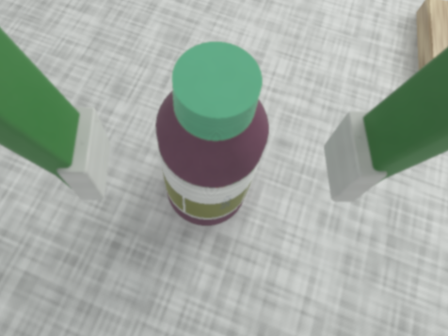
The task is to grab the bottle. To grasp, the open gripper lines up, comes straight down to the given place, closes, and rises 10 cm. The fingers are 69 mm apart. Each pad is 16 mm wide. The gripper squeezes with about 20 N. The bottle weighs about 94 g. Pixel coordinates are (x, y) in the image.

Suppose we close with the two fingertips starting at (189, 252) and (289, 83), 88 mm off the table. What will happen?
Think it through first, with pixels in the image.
Way in: clear.
The fingers overlap it by 19 mm from their tips.
They only catch its edge, so the first finger pushes it aside.
Answer: A finger catches its edge, and pushes it aside.
